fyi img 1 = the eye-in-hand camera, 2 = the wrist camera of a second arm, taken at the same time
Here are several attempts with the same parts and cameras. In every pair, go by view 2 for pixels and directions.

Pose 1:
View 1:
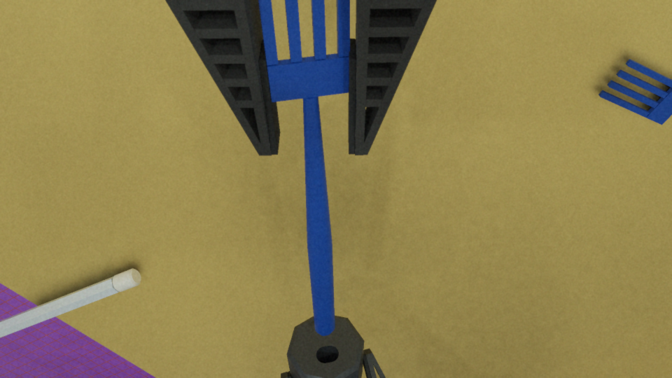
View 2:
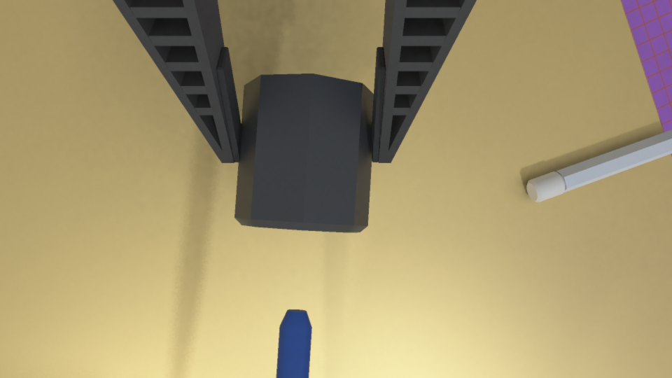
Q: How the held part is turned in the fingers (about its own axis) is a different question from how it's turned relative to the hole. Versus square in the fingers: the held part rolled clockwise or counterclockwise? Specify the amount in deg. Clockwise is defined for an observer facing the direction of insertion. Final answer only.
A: counterclockwise, 10°

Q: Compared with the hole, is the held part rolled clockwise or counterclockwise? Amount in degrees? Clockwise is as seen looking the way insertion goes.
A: 0°

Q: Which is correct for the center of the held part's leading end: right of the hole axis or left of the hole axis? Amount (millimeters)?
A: right, 0.3 mm

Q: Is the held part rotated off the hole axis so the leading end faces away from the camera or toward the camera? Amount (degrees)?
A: 0°

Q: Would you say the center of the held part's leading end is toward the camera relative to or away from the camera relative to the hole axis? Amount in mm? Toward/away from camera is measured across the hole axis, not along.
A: away, 0.5 mm

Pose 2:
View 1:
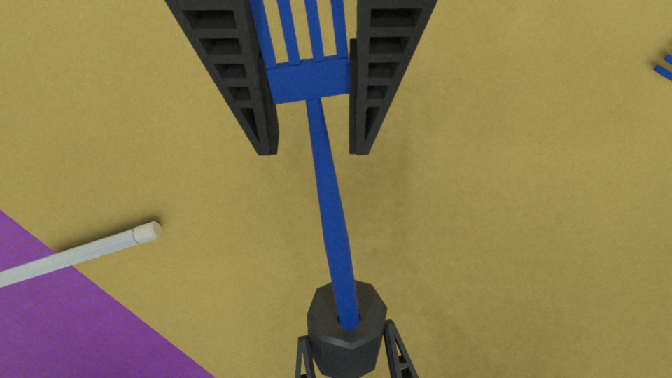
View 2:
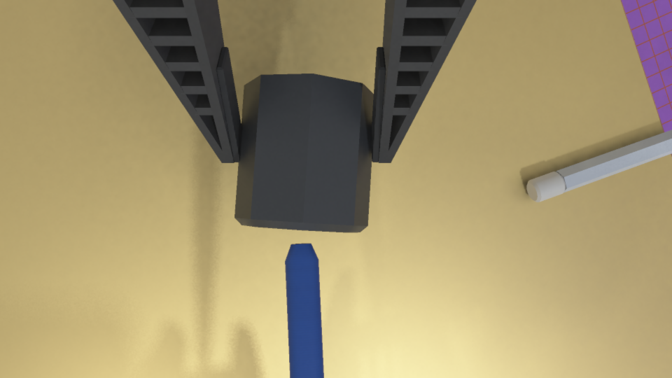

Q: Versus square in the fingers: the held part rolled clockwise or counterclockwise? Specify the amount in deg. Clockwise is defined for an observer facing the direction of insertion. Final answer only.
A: counterclockwise, 7°

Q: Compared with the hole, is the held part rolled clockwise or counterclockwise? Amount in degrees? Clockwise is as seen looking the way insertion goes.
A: 0°

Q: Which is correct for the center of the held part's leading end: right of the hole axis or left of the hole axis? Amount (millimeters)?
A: right, 0.2 mm

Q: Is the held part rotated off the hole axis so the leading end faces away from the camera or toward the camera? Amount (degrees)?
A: away, 1°

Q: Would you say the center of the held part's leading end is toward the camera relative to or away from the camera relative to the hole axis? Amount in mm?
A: toward, 5.2 mm

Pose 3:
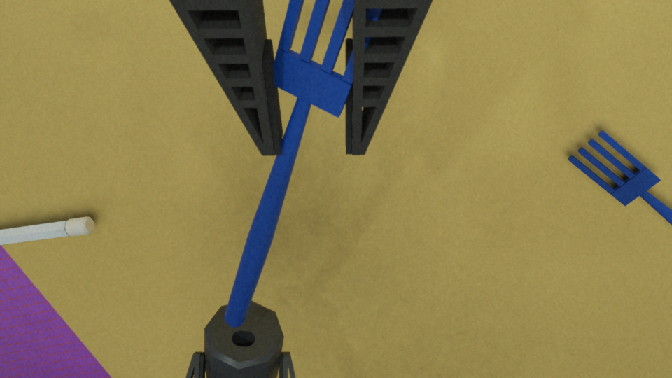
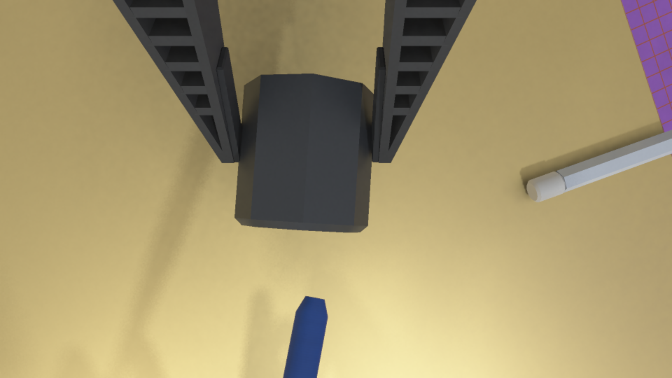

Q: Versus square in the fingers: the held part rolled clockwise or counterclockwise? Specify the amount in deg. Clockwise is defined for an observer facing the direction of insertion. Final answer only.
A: clockwise, 21°

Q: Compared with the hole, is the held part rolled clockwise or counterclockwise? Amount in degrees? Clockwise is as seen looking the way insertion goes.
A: clockwise, 19°

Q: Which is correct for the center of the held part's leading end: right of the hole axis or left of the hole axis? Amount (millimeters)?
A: right, 4.6 mm

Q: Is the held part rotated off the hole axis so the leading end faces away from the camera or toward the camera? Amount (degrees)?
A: away, 7°

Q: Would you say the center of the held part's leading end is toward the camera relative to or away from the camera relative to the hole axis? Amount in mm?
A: toward, 3.1 mm
